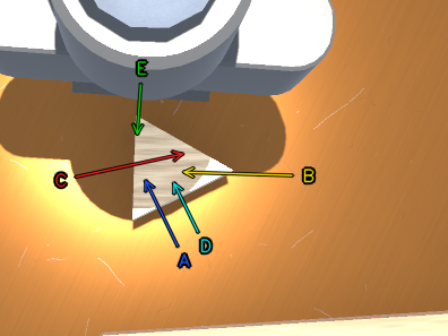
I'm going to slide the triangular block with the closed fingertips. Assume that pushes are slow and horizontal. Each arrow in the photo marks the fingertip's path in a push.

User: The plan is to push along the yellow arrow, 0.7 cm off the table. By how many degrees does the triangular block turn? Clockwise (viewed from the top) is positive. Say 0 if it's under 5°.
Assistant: 0
